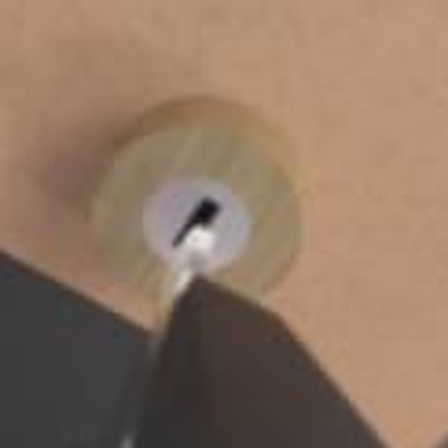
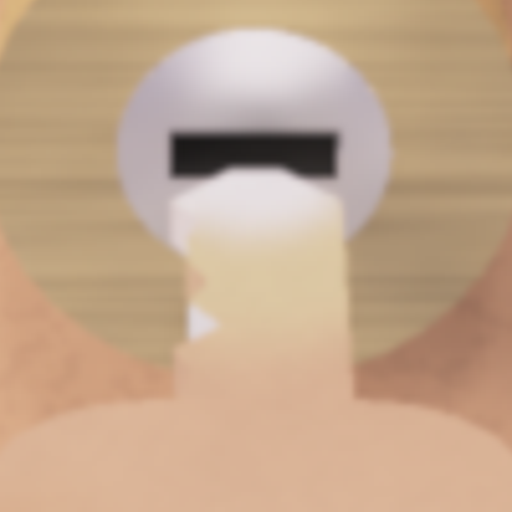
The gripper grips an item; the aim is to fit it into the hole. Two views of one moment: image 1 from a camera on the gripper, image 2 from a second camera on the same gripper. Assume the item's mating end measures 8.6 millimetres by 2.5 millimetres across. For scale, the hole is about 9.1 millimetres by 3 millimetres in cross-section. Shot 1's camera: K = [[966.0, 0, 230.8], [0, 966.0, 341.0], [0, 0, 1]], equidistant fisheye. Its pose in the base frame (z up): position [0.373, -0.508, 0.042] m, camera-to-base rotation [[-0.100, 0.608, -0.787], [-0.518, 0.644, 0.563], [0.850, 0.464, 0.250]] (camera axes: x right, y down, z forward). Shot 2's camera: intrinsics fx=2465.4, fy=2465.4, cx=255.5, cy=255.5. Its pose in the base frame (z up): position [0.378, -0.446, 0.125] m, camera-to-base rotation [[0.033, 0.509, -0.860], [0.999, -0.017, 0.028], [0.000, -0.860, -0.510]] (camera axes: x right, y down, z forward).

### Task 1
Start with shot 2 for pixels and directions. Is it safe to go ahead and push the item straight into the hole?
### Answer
Yes. It's lined up and straight, so guide it straight in.
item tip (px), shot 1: [193, 243]
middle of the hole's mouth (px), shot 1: [196, 225]
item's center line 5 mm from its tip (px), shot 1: [188, 262]
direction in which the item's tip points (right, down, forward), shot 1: [0.08, -0.59, 0.81]
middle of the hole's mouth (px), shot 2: [253, 154]
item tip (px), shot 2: [255, 192]
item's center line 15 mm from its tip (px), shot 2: [255, 350]
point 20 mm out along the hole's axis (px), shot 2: [254, 358]
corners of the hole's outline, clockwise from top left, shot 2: [167, 129], [339, 129], [338, 178], [168, 178]
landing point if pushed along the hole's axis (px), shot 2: [255, 152]
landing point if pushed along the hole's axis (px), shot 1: [196, 226]
